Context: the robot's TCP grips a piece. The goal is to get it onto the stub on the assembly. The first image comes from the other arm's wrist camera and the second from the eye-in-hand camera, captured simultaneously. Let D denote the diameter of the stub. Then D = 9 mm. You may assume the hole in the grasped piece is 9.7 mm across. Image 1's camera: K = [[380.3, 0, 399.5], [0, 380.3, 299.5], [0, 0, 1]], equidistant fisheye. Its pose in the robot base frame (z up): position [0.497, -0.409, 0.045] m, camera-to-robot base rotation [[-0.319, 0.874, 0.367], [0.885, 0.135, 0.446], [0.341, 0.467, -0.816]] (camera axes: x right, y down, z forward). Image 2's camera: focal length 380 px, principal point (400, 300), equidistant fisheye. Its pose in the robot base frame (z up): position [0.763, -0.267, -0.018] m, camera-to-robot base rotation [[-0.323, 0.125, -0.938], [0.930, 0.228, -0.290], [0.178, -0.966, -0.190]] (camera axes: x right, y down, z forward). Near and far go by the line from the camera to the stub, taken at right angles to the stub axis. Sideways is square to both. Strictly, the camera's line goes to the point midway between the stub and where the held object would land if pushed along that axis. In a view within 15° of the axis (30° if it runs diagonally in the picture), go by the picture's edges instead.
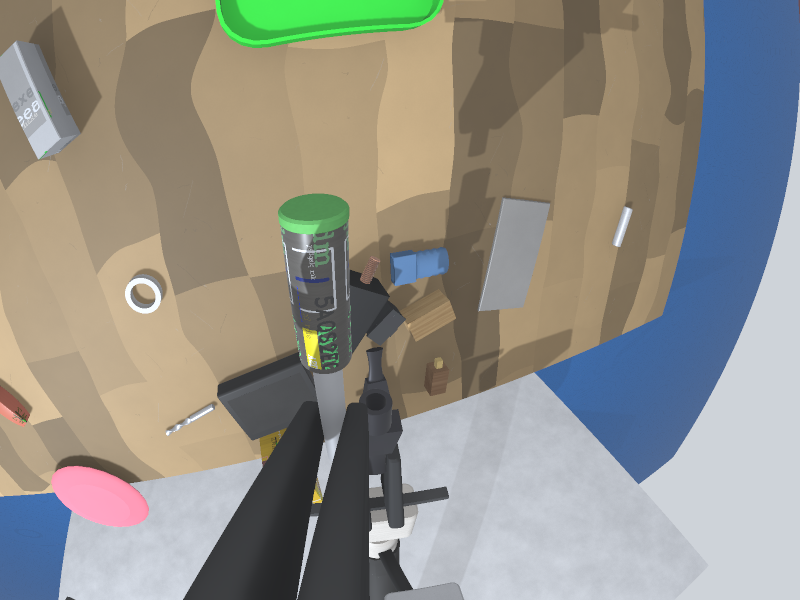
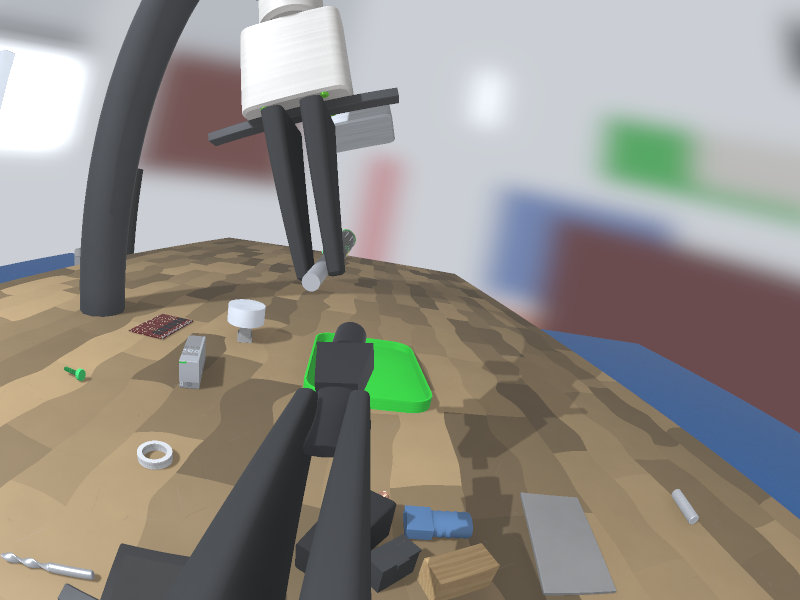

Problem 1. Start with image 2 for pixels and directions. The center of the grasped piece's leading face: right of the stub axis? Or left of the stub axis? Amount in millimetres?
right, 29 mm

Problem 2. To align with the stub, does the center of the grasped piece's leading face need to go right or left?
left

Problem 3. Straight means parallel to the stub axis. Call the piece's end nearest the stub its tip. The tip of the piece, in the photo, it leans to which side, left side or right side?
left

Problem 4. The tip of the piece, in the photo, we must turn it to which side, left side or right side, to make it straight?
right

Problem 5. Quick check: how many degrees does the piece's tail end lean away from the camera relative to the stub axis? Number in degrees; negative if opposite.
1

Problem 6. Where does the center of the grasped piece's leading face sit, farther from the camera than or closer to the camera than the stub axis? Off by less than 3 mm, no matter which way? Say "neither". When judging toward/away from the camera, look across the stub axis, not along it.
farther

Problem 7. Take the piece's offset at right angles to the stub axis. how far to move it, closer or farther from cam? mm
closer, 14 mm

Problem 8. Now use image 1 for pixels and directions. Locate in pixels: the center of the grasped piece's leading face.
(375, 401)

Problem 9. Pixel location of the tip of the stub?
(338, 453)

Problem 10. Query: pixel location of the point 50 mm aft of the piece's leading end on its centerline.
(376, 451)

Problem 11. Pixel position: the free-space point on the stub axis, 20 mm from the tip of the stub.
(341, 474)

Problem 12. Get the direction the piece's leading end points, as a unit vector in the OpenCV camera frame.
[0.05, -0.76, -0.65]

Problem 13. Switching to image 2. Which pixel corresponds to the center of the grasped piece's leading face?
(350, 335)

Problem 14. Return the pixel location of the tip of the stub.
(310, 282)

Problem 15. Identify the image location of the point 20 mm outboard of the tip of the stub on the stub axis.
(299, 296)

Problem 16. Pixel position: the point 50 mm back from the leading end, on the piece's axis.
(335, 397)

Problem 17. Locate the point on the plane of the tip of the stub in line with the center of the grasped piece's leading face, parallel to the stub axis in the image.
(351, 333)

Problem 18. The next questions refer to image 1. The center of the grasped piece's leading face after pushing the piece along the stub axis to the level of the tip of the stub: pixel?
(375, 399)

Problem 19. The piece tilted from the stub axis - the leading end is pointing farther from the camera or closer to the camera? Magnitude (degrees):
closer, 2 deg

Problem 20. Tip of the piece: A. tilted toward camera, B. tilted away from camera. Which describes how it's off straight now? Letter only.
A
